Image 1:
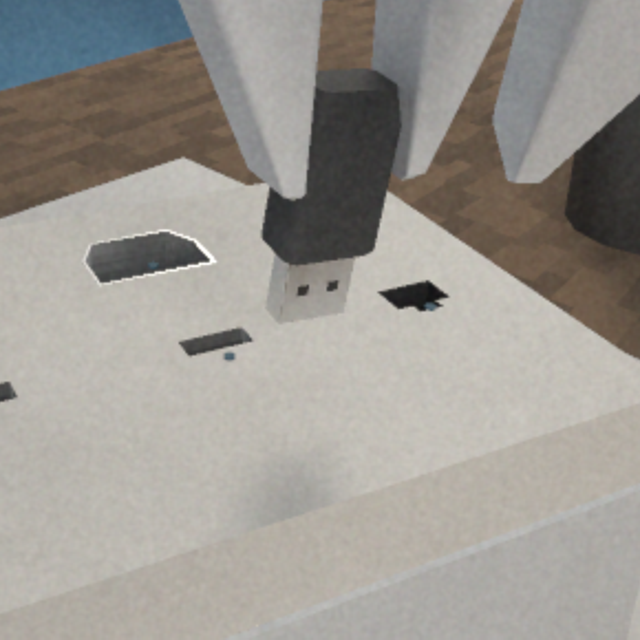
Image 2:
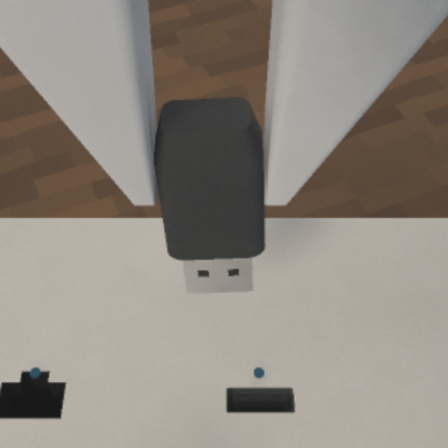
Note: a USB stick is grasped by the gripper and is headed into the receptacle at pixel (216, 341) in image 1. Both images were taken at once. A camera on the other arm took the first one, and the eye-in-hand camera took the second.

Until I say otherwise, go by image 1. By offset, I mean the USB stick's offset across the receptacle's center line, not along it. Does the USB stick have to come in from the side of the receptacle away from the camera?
No
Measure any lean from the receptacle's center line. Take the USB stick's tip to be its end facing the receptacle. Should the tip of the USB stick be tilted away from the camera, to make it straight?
No
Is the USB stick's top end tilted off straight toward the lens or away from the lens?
Toward the lens, 2.5 degrees.
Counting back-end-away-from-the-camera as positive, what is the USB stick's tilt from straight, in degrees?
-2.5 degrees
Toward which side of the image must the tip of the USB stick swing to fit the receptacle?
Right
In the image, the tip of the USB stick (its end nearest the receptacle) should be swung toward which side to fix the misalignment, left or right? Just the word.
right
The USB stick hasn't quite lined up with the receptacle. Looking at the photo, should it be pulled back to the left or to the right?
It should be pulled back to the left.
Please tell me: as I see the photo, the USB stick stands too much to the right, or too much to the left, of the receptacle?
Too much to the right
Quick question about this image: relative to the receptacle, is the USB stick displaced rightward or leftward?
It's displaced rightward.
